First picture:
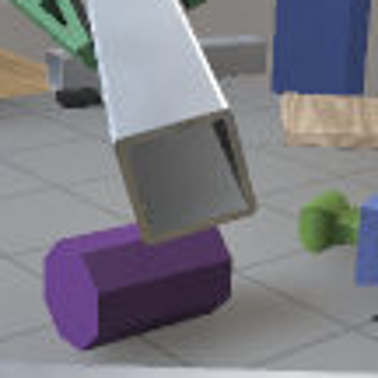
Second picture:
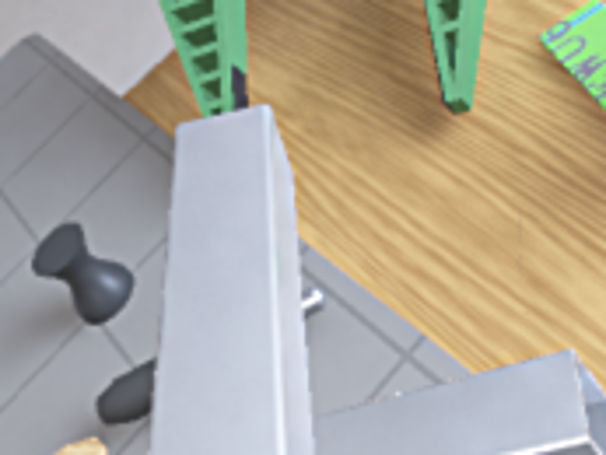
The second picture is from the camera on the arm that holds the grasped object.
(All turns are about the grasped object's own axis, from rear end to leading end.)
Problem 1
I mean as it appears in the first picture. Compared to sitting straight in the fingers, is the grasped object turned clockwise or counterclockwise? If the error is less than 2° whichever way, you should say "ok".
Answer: Clockwise
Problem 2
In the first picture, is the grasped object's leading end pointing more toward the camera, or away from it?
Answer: Toward
